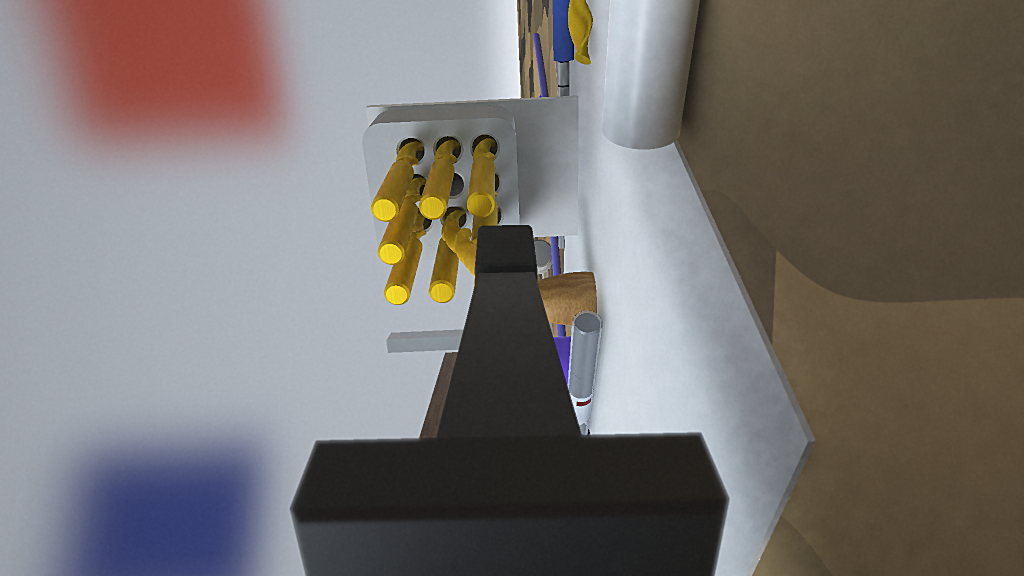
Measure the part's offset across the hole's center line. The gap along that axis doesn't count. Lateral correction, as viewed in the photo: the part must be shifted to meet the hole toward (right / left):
Left

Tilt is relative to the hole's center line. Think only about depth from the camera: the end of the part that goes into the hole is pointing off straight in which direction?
Away from the camera

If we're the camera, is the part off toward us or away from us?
toward us

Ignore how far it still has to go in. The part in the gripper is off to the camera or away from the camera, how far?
To the camera, 2 mm.

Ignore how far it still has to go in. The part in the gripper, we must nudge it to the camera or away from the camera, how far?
Away from the camera, 2 mm.

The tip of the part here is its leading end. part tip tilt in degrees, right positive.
-10

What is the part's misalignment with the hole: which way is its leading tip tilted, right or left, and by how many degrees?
Left, 10 degrees
